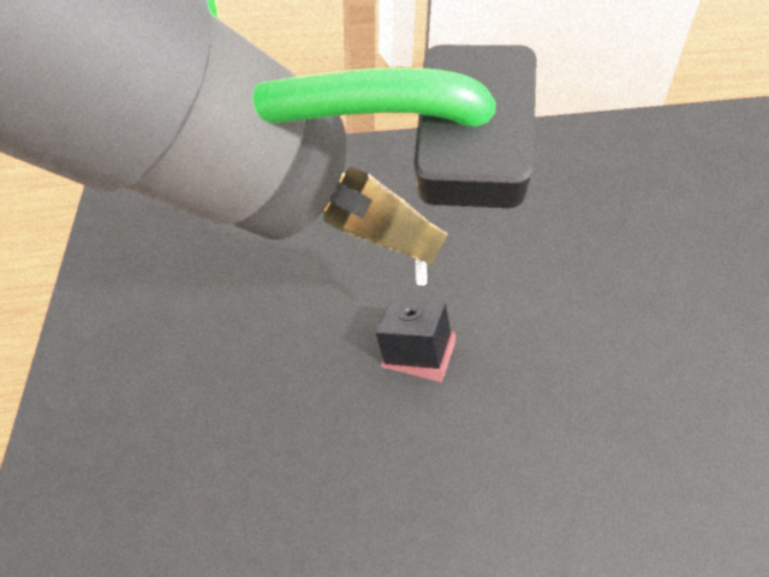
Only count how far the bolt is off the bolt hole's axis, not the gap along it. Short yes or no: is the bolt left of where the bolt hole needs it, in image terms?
No
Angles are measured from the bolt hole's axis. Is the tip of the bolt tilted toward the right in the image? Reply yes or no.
no
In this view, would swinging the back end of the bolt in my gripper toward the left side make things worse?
No
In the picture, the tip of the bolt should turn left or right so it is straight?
right
